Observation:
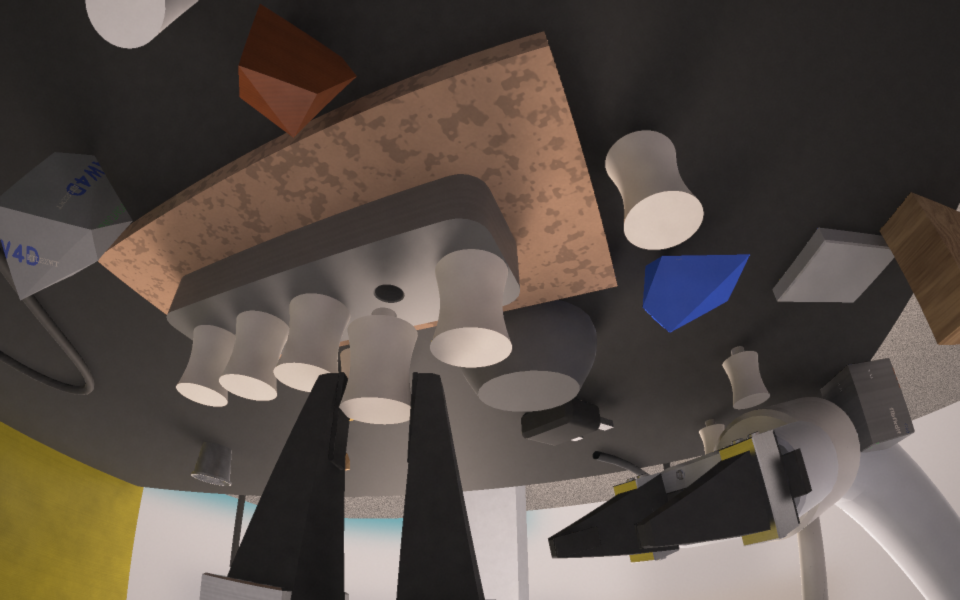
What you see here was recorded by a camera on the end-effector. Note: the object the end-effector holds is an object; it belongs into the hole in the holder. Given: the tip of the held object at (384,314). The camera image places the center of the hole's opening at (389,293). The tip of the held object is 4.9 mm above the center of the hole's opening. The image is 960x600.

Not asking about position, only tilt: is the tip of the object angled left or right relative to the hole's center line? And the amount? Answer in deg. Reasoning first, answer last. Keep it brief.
Tip at (384,314)
20 mm back along its center line: (378,385)
If it were straight, that would be at (375,385)
The difference has a component of 3.1 px right
At about 4.23 px/mm, that's 3.1 / 4.23 = 0.7 mm
Its tail end leans asin(0.7 / 20) = 2° that way, so its tip points left
Answer: Left, 2 deg
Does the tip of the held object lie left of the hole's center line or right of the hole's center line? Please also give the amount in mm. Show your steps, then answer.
Tip at (384,314), hole at (389,293)
Gap along the axis ≈ 4.9 mm
Pushed straight in, it lands at (386,298)
Its miss has a component of 2.2 px left
Scale that way ≈ 3.81 px/mm
Offset = 2.2 / 3.81 = 0.6 mm
Answer: Left, 0.6 mm
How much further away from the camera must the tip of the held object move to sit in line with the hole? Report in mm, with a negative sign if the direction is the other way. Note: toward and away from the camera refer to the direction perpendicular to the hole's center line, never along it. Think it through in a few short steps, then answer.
Tip at (384,314), hole at (389,293)
Gap along the axis ≈ 4.9 mm
Pushed straight in, it lands at (386,298)
Its miss has a component of 5.0 px away from the camera
Scale that way ≈ 2.19 px/mm
Offset = 5.0 / 2.19 = 2.3 mm
Answer: -2.3
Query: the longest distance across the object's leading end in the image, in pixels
25 px
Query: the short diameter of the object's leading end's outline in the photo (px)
13 px
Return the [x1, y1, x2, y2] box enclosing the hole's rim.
[374, 285, 403, 302]
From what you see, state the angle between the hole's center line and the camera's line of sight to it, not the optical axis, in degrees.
55 deg
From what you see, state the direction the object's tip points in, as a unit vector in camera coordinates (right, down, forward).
[-0.04, -0.82, 0.56]
